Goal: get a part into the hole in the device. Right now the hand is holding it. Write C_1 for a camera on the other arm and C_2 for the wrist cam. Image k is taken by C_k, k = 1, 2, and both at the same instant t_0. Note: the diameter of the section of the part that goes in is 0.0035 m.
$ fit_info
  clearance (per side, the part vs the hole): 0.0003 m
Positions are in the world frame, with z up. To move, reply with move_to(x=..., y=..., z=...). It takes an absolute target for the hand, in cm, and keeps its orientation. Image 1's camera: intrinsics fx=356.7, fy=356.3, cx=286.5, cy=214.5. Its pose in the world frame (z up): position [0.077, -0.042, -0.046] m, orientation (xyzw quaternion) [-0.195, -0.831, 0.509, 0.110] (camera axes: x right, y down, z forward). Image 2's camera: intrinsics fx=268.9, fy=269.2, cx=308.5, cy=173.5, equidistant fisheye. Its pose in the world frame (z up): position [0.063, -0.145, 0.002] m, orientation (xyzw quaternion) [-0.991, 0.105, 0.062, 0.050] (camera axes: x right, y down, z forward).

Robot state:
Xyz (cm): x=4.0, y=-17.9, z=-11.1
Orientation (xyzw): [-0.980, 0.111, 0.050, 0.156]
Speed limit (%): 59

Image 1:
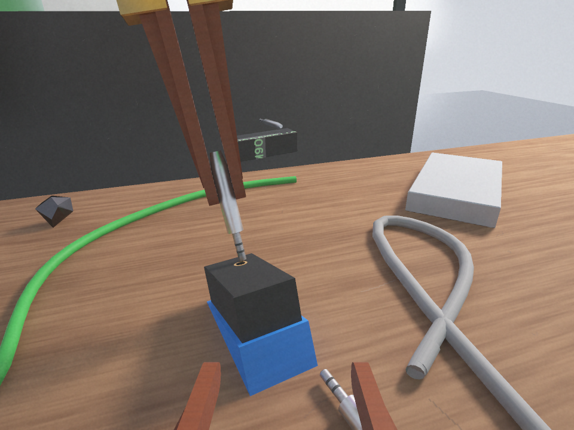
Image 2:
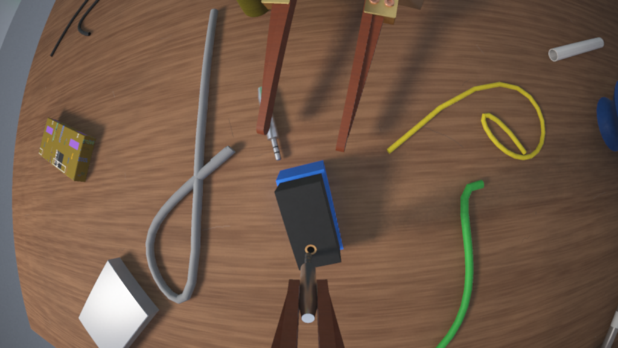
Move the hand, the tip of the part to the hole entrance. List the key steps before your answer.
Now at x=4.0, y=-17.9, z=-11.1
Move by x=0.2, y=0.3, z=0.1
x: 4.0 + 0.2 = 4.2
y: -17.9 + 0.3 = -17.6
z: -11.1 + 0.1 = -11.0
So: move_to(x=4.2, y=-17.6, z=-11.0)
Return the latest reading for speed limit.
59%
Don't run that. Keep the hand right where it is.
move_to(x=4.0, y=-17.9, z=-11.1)
